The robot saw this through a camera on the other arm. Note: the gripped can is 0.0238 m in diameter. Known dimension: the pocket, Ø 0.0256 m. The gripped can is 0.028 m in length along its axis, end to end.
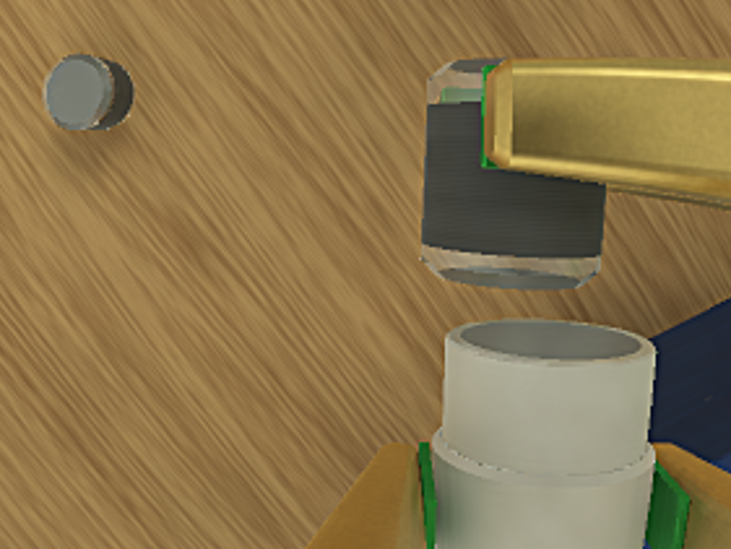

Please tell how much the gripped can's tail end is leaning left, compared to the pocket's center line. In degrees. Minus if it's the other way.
-1
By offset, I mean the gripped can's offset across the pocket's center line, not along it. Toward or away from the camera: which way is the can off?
Toward the camera
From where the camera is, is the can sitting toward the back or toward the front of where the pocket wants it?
front
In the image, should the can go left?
No
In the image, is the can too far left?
Yes
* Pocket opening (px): [551, 338]
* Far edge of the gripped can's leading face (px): [512, 268]
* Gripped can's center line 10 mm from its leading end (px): [514, 202]
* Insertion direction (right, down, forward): [-0.02, 0.97, 0.23]
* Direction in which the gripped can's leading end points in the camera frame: [-0.04, 0.97, 0.24]
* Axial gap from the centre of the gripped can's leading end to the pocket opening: 9 mm
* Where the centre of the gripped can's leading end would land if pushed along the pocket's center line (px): [506, 343]
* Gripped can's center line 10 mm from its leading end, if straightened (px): [512, 202]
